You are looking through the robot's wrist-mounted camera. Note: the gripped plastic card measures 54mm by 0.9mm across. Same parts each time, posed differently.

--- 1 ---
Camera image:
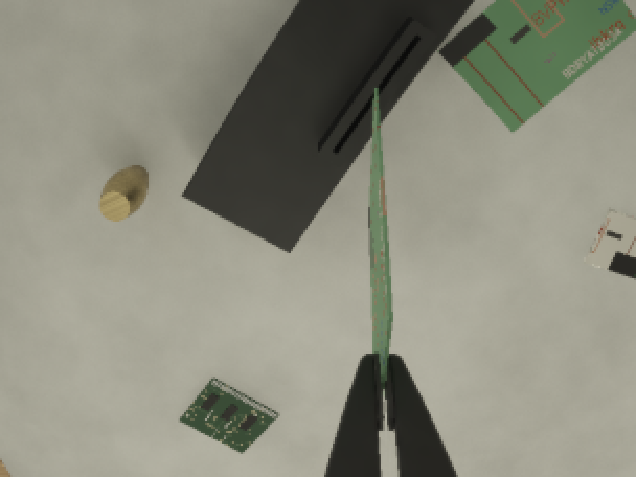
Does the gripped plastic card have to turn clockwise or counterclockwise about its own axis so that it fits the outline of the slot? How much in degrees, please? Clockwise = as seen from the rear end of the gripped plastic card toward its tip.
clockwise, 33°
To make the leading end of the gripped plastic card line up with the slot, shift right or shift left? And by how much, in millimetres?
right, 3.4 mm
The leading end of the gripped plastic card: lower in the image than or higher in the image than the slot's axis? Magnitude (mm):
lower, 13.2 mm
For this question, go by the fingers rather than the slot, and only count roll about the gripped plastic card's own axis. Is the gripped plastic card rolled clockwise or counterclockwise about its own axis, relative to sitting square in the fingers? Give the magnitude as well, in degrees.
0°

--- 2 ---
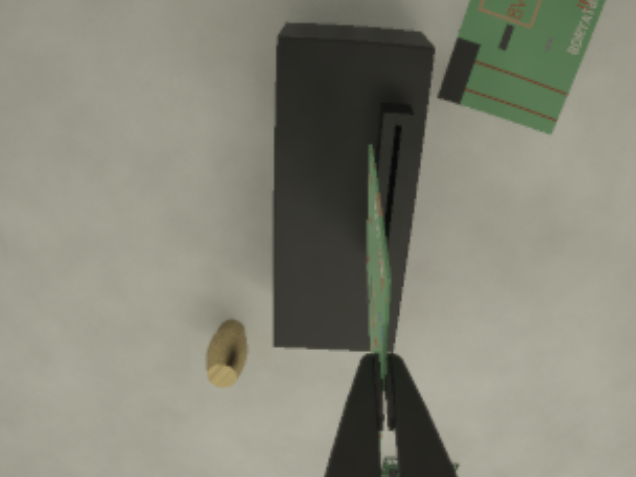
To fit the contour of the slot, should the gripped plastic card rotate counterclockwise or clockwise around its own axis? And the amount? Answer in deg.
clockwise, 4°
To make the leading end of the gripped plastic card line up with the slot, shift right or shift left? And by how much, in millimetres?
right, 8.3 mm
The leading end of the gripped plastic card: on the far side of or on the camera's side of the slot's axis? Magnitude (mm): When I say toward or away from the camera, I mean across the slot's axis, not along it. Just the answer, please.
far side, 3.1 mm
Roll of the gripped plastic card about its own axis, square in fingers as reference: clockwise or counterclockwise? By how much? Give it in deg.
0°

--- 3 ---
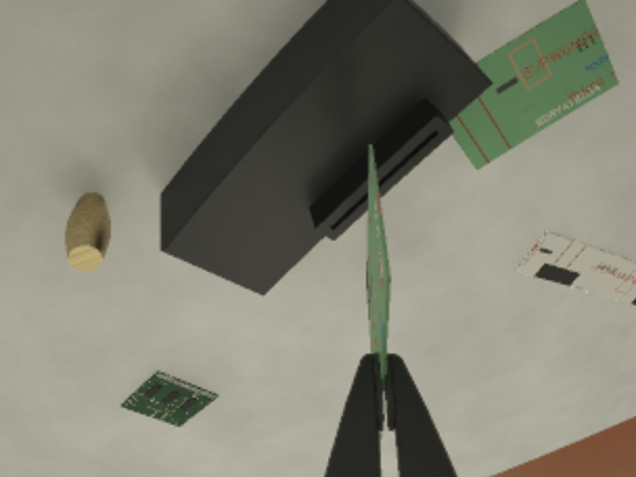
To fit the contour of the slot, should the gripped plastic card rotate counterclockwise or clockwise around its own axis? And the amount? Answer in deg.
clockwise, 42°
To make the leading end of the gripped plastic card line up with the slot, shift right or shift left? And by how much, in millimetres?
right, 9.3 mm
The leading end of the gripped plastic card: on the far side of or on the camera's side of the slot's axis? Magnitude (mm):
far side, 0.4 mm
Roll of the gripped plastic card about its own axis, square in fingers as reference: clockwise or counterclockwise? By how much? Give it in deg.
0°

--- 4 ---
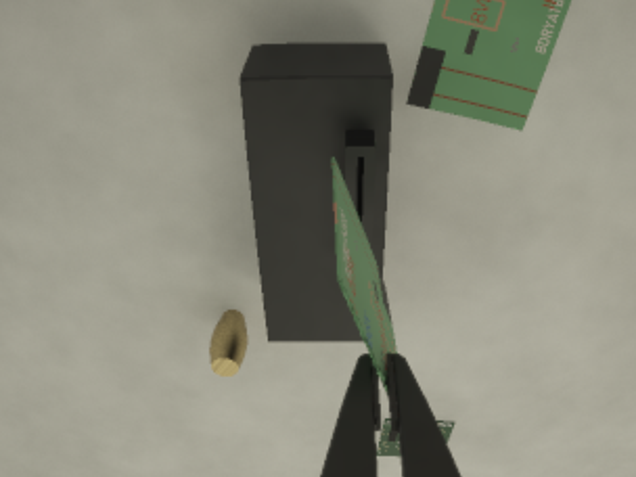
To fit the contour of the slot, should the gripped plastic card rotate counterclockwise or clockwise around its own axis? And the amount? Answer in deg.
clockwise, 20°
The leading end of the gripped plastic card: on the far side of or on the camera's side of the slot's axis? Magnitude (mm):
camera's side, 8.4 mm
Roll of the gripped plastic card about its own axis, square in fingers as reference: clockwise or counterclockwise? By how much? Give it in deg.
counterclockwise, 20°

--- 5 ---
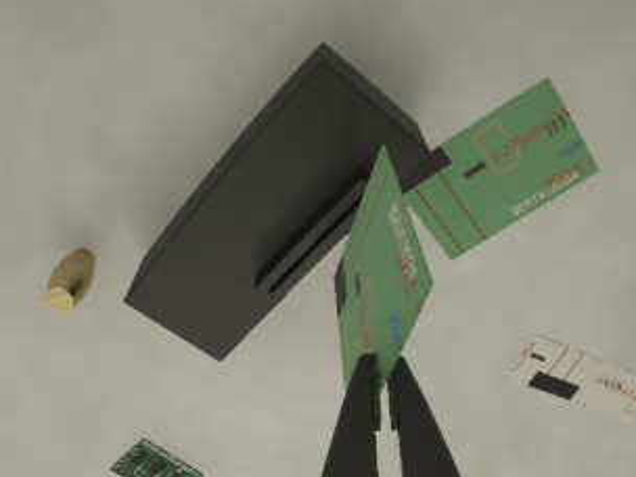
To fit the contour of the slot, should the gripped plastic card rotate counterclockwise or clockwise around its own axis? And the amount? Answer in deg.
clockwise, 24°
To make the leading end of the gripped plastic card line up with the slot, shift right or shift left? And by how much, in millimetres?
left, 16.1 mm
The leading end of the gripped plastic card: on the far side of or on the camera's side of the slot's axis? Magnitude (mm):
camera's side, 17.4 mm
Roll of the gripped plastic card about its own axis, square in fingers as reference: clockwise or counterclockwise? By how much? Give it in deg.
clockwise, 18°

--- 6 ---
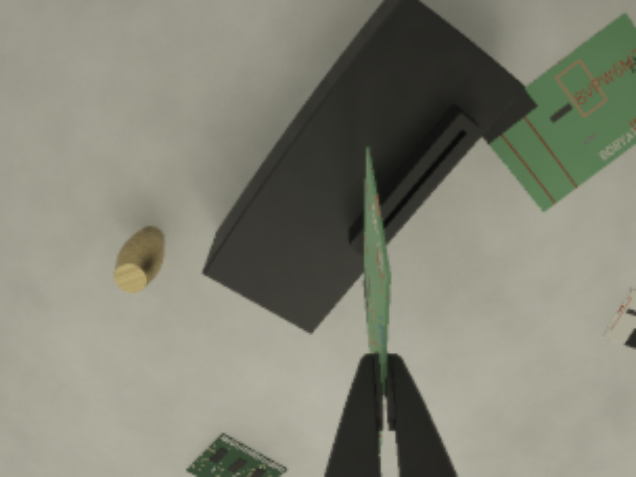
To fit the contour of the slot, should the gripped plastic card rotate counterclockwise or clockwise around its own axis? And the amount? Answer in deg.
clockwise, 36°
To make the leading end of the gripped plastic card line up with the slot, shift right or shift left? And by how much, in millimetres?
right, 18.7 mm
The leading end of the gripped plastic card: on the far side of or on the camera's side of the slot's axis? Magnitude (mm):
far side, 6.0 mm
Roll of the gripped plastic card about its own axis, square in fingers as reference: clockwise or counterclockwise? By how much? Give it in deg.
0°
